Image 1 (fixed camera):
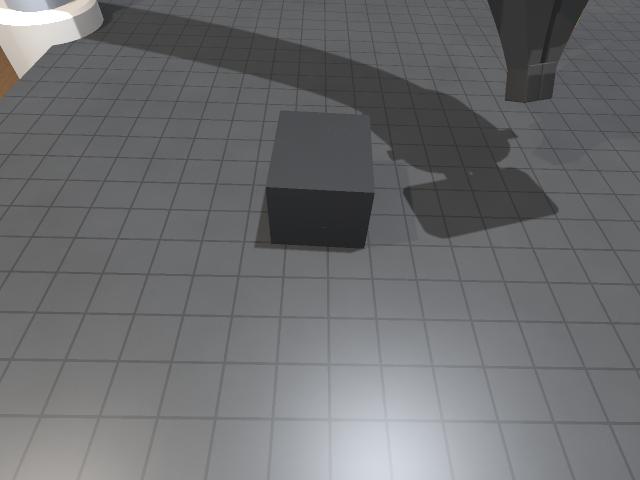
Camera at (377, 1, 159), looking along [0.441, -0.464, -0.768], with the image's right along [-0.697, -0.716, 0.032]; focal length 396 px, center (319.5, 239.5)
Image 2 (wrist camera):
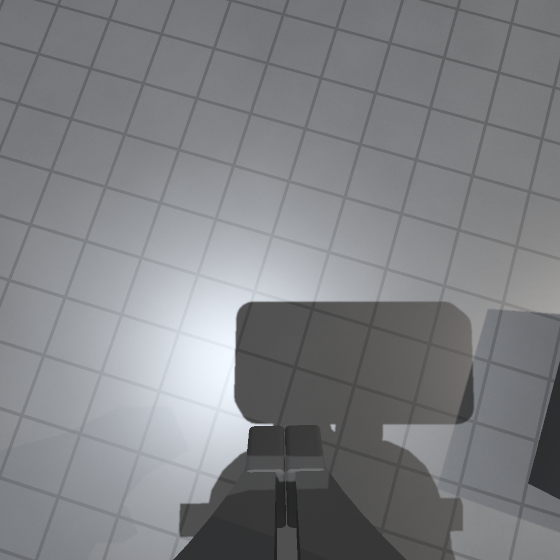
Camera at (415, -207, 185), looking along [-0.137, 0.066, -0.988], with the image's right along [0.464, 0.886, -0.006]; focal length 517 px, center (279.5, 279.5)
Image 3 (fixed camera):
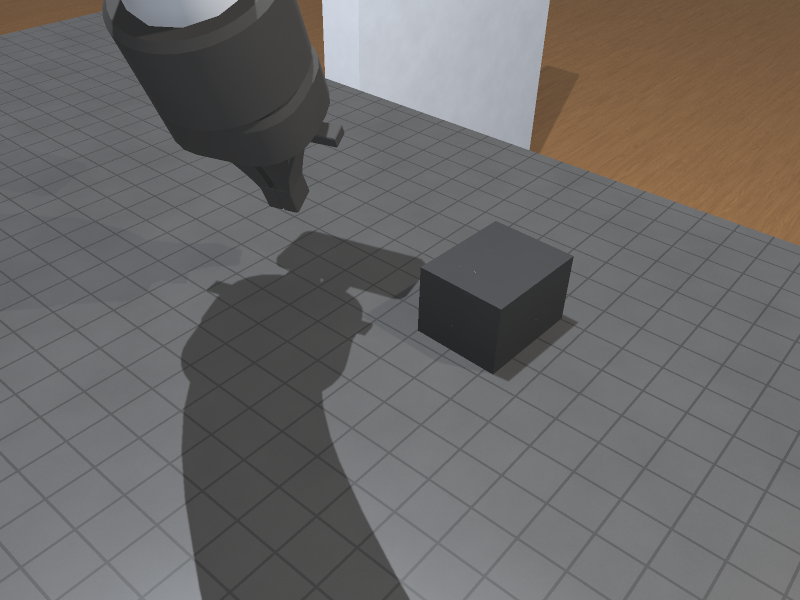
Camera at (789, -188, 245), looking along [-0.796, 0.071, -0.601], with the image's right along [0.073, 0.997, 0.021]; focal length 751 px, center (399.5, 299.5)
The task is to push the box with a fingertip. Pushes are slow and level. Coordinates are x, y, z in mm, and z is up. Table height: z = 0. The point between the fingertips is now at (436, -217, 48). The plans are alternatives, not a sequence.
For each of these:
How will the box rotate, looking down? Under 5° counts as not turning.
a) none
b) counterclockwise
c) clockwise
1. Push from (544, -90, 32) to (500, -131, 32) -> c
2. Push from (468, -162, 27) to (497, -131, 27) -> b
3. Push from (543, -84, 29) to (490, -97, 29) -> b
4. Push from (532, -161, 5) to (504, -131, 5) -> a
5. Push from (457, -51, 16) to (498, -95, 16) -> c
